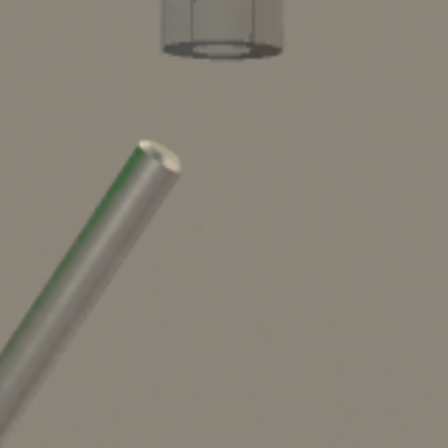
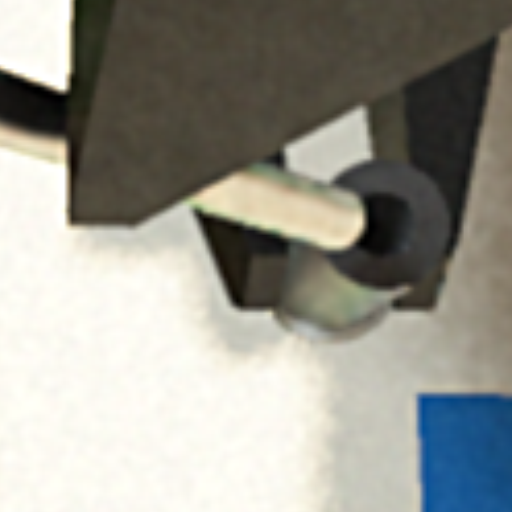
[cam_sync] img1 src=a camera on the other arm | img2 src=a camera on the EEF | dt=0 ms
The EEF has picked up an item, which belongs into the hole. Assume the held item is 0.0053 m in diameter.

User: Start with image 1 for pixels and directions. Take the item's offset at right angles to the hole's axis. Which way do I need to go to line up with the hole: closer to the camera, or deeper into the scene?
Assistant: Closer to the camera.

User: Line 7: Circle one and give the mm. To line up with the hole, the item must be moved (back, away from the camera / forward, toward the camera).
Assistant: Forward, toward the camera, 1.3 mm
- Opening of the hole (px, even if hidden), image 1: (222,49)
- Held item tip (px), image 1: (164,151)
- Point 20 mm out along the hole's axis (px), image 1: (218,253)
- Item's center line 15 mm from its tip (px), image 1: (80,278)
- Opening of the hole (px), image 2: (382,224)
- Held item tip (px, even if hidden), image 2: (338,219)
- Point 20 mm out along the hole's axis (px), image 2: (423,188)
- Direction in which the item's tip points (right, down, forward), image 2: [0.55, 0.18, 0.81]
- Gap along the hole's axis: 10.4 mm
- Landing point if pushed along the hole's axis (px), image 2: (322,236)
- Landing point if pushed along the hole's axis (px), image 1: (166,47)
